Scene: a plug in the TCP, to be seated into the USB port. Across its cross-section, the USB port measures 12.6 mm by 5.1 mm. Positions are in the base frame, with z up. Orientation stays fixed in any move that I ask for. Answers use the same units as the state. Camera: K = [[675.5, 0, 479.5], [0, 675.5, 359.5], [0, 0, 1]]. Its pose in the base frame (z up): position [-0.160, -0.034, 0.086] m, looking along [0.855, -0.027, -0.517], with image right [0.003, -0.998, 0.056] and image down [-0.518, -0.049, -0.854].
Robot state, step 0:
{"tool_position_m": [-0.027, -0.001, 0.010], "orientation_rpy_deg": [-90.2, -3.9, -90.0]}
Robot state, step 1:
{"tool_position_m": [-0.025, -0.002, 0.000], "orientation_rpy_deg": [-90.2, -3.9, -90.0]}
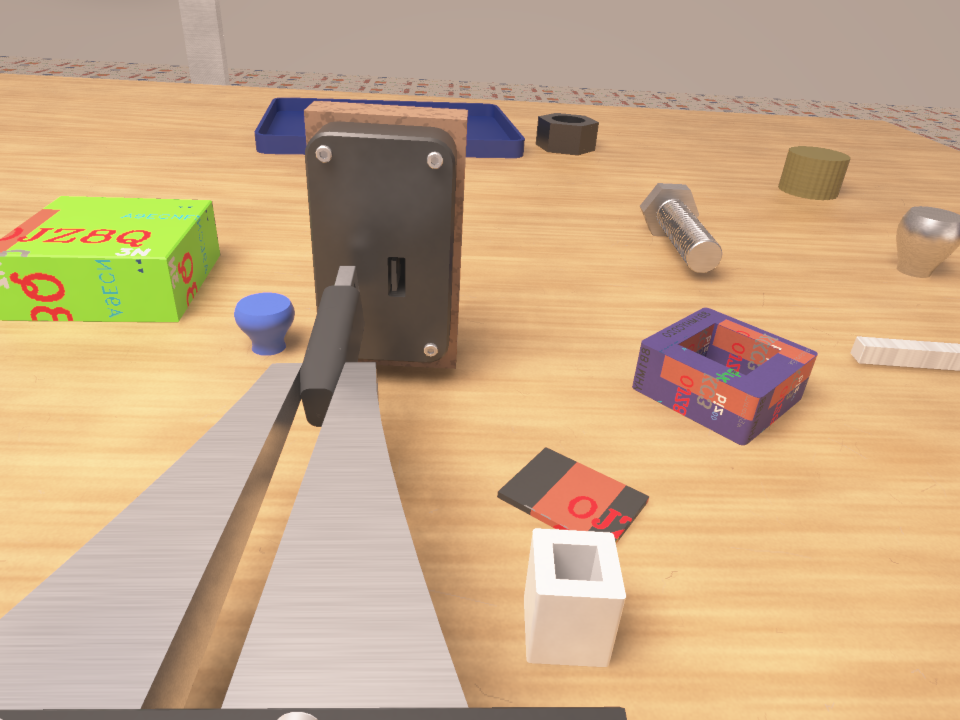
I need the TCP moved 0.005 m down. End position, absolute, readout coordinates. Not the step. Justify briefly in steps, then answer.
Now at [-0.025, -0.002, 0.000]
Move by [0.000, 0.000, -0.005]
x: -0.025 + 0.000 = -0.025
y: -0.002 + 0.000 = -0.002
z: 0.000 - 0.005 = -0.005
Answer: [-0.025, -0.002, -0.005]

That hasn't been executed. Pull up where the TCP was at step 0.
[-0.027, -0.001, 0.010]
